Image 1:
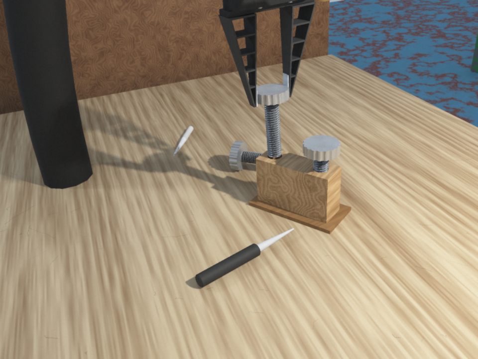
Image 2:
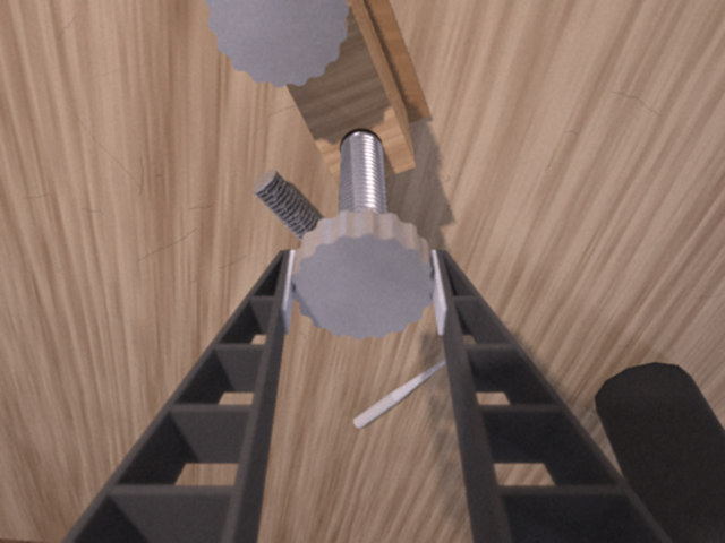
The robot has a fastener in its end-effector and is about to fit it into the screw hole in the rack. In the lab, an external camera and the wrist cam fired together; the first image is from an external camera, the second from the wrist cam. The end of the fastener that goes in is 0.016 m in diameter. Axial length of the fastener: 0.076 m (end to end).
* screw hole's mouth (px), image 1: (274, 155)
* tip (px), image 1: (274, 154)
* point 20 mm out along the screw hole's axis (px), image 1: (274, 139)
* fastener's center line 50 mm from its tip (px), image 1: (272, 112)
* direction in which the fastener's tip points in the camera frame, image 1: [0.10, 0.88, 0.47]
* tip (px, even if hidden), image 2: (361, 150)
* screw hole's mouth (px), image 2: (361, 148)
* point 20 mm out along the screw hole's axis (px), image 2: (361, 174)
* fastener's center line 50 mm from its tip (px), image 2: (362, 231)
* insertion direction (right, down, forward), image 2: [0.00, -0.62, 0.79]
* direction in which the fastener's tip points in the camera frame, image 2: [0.00, -0.66, 0.76]
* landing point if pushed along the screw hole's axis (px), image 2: (361, 148)
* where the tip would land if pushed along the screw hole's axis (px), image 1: (274, 156)
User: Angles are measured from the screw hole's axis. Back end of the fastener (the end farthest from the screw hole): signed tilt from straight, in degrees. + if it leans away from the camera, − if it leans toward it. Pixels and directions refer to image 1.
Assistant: 2°
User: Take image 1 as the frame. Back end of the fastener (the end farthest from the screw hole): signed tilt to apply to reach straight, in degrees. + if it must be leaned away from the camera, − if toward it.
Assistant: -2°
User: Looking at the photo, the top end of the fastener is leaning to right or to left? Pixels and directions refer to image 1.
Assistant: left
